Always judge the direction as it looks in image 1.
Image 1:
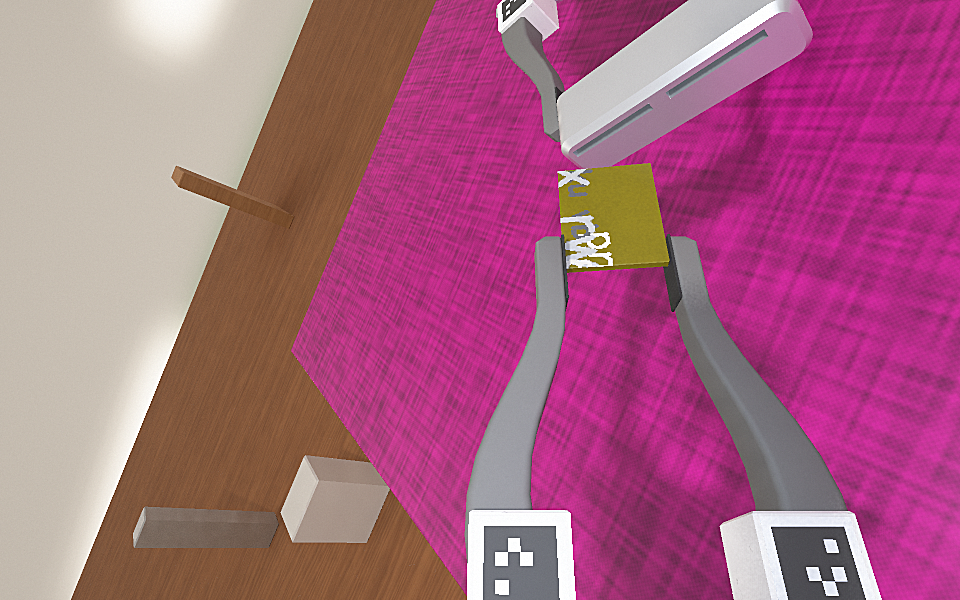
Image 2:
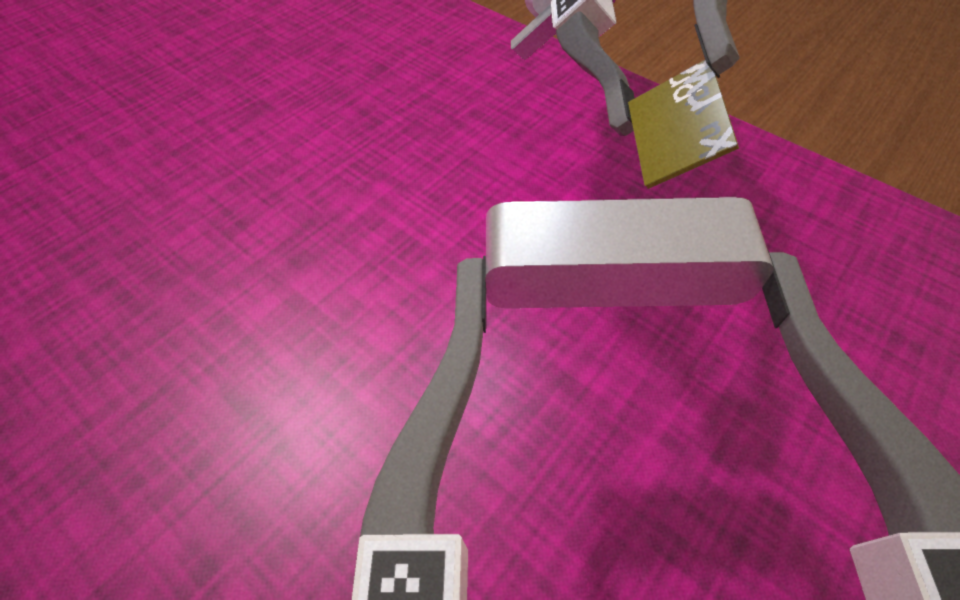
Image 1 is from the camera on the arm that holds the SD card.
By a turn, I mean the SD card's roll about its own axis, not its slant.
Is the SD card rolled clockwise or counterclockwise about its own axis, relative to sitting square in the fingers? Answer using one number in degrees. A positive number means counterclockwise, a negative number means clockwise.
8

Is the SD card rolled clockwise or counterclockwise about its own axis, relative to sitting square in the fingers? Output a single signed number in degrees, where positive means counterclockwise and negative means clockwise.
8
